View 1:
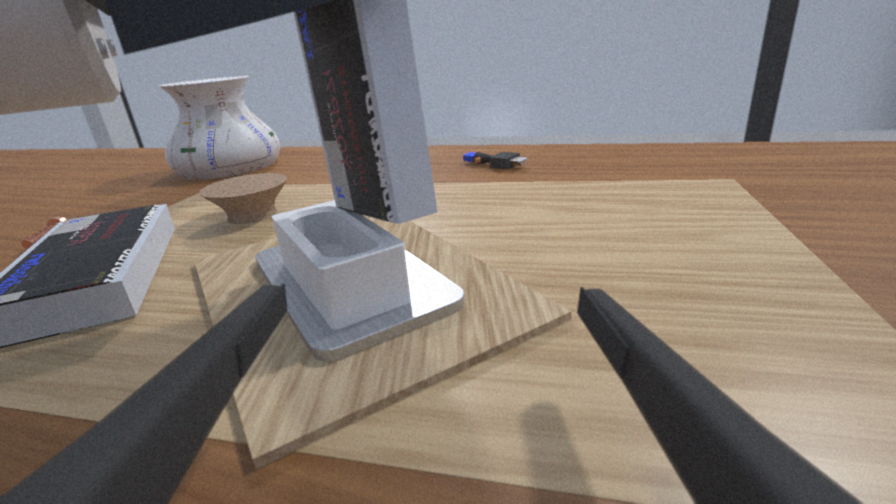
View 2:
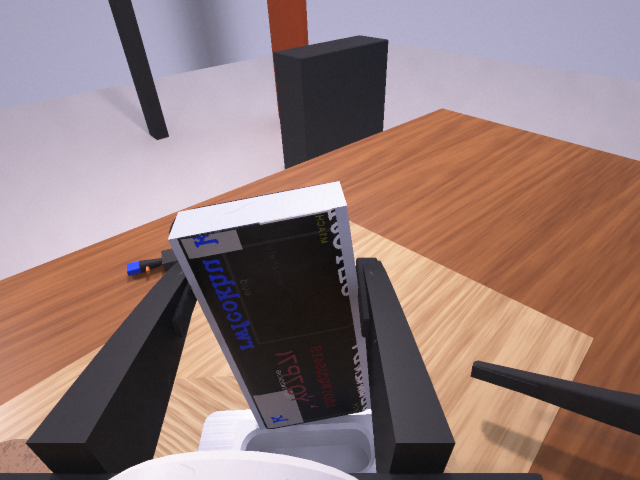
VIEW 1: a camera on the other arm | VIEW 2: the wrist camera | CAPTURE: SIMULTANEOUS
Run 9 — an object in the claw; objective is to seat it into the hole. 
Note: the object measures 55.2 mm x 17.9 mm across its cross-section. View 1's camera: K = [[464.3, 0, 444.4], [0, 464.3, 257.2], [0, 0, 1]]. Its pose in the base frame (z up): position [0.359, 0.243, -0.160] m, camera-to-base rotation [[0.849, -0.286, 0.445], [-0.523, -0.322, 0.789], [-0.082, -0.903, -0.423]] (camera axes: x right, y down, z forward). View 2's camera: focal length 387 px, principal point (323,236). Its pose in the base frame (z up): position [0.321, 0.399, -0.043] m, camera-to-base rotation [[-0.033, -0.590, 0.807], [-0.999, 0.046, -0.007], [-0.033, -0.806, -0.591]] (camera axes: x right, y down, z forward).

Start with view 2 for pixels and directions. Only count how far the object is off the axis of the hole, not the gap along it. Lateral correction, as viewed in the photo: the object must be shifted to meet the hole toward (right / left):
Left
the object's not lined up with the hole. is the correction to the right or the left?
to the left
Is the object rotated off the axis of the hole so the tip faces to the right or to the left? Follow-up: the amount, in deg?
Right, 6.9°
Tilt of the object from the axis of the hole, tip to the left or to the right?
Right
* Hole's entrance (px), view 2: (307,449)
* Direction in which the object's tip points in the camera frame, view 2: [0.15, 0.80, 0.58]
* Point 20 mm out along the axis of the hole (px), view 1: (320,177)
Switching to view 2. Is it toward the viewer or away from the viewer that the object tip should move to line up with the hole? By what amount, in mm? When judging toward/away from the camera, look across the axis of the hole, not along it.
Toward, 19.4 mm
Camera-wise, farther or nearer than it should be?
Farther
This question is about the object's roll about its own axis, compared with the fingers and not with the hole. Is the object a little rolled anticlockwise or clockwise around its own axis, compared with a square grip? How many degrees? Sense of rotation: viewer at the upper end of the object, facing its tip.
Anticlockwise, 6.3°
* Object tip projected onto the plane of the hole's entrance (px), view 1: (382,217)
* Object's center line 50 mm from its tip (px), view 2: (294,335)
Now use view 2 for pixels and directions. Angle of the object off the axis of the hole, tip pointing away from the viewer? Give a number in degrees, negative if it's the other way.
-1.1
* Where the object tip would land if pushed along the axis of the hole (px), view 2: (315,407)
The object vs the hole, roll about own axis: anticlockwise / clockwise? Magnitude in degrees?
Anticlockwise, 4.4°
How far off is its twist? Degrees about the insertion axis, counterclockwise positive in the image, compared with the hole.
+4.4
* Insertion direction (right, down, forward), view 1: [0.08, 0.90, 0.42]
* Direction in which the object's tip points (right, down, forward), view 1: [0.14, 0.94, 0.32]
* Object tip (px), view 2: (315,403)
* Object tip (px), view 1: (381,209)
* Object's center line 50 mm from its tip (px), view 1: (355,73)
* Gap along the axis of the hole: 3.5 mm
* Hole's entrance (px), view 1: (331,228)
